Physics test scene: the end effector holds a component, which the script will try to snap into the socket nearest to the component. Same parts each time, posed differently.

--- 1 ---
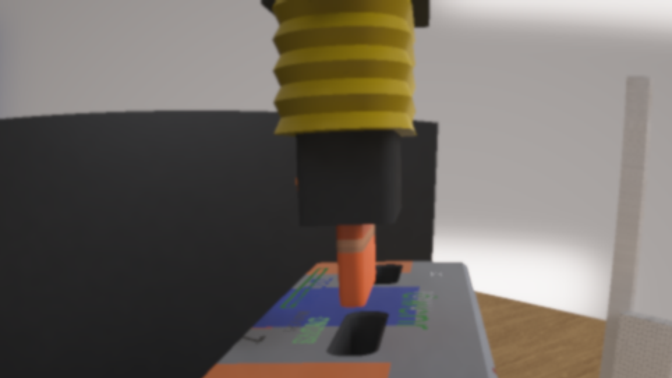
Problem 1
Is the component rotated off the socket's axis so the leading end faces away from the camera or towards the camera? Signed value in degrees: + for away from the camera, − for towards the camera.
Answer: 0

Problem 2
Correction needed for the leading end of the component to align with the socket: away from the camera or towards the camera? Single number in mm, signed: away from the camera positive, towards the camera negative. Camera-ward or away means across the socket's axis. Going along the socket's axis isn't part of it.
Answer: -3.2

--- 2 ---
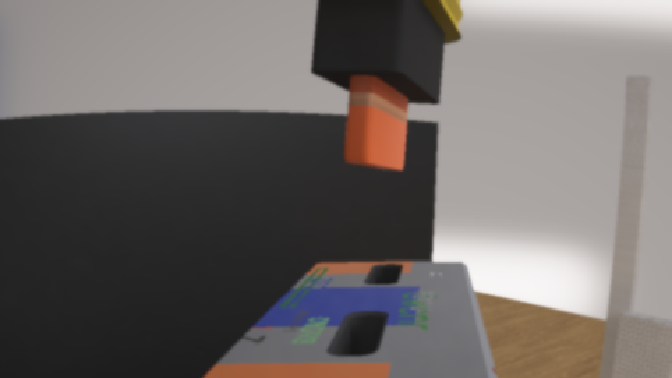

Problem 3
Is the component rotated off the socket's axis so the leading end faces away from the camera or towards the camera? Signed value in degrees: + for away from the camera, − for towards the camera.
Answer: -3

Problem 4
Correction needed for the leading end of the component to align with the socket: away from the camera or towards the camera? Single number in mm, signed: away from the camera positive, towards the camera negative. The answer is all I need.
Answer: -3.2

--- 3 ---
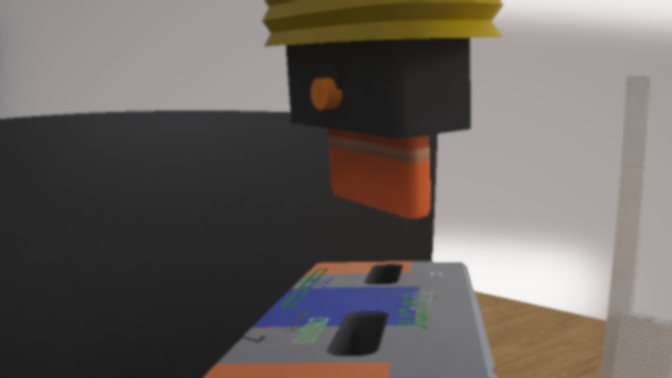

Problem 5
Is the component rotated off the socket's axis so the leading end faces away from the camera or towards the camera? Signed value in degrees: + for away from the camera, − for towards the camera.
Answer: 11

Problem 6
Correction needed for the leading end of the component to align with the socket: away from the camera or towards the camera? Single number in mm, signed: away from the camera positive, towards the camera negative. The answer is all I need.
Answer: -0.4

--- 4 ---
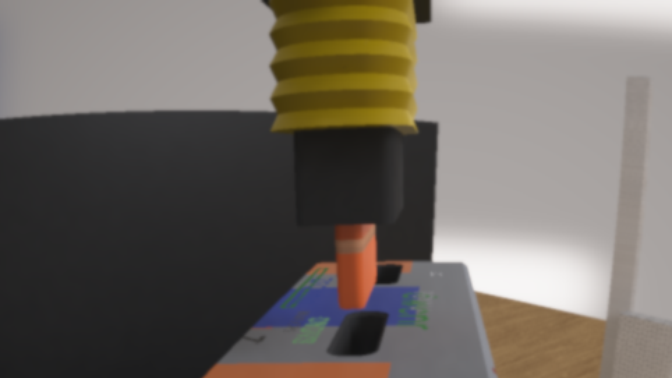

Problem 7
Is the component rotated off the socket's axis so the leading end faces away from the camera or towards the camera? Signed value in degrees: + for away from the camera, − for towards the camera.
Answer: 0

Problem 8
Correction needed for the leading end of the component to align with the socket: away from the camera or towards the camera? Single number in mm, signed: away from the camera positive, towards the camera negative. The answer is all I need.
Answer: -0.3

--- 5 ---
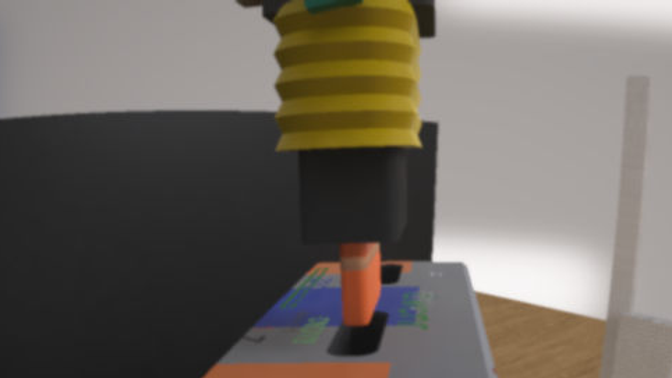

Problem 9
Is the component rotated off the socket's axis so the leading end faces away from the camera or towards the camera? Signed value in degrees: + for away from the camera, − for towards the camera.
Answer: 0

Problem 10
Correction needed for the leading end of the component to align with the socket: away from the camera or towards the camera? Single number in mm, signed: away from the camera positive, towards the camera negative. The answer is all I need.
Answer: -0.9

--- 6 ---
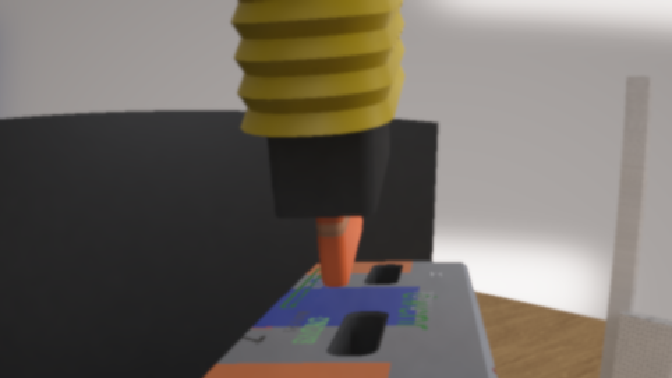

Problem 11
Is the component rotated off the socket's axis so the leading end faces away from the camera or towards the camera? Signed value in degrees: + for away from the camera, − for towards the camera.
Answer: 17

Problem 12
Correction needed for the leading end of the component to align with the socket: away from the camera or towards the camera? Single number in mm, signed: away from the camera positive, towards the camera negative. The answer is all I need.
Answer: -0.7

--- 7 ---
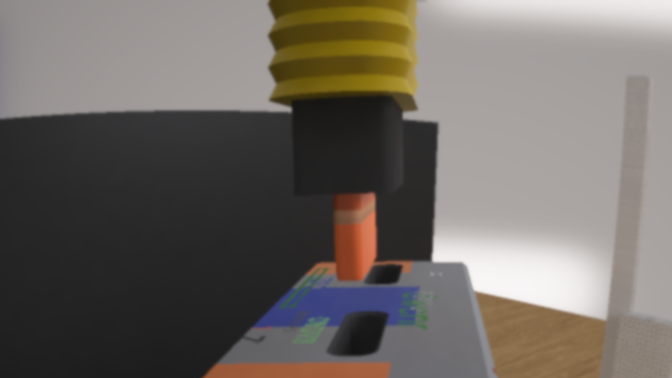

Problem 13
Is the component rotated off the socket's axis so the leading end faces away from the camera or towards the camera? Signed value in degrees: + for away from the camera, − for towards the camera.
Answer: 0

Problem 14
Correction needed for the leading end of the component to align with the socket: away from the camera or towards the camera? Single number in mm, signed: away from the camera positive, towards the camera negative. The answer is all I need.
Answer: 0.0

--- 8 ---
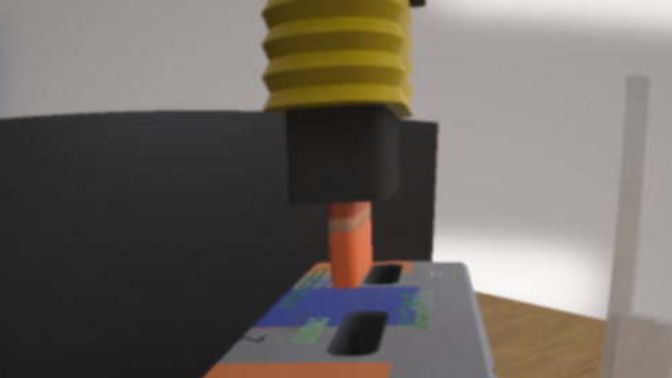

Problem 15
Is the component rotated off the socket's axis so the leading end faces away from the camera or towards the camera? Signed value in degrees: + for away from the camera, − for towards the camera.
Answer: 0

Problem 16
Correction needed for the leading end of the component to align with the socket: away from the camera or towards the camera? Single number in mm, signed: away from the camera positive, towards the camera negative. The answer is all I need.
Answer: -0.5
